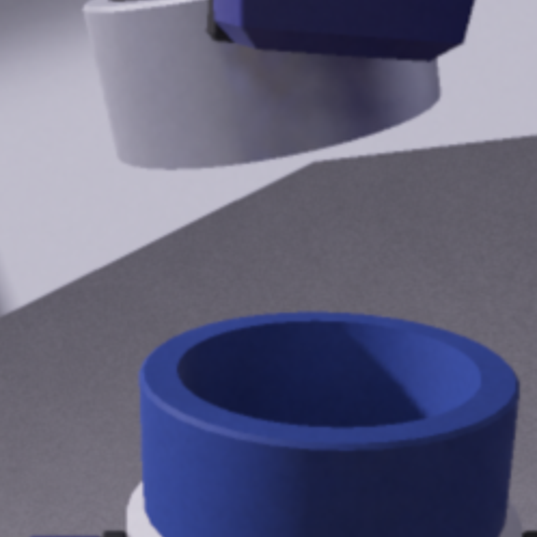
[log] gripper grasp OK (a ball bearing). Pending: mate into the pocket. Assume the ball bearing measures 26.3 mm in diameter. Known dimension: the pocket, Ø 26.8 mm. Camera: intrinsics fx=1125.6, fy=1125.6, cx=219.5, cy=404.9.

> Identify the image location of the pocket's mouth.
[327, 367]
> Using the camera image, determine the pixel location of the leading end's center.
[276, 121]
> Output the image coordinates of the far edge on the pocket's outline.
[325, 320]
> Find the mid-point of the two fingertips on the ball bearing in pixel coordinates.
[253, 32]
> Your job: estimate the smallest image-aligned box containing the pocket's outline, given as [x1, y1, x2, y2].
[177, 321, 480, 427]
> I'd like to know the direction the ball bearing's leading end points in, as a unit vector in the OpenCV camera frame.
[0.19, 0.89, 0.42]
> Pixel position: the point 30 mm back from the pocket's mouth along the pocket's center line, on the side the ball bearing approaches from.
[341, 10]
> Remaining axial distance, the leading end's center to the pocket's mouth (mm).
22 mm
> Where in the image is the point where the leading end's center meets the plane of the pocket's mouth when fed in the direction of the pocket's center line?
[271, 372]
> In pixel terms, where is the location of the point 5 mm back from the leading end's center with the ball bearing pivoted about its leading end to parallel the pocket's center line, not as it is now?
[277, 56]
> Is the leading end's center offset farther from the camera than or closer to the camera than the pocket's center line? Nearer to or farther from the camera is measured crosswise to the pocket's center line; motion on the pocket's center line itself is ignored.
Closer
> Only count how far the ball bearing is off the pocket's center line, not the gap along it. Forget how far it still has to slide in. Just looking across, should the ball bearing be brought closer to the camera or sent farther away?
farther away
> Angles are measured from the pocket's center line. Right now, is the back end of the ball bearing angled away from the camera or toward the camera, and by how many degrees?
Toward the camera, 3 degrees
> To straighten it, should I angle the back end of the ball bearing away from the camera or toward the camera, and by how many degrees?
Away from the camera, 3 degrees
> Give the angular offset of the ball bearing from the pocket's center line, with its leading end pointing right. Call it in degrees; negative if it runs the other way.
11
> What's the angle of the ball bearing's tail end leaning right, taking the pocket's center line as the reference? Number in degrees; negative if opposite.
-11
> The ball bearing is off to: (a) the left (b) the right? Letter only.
a
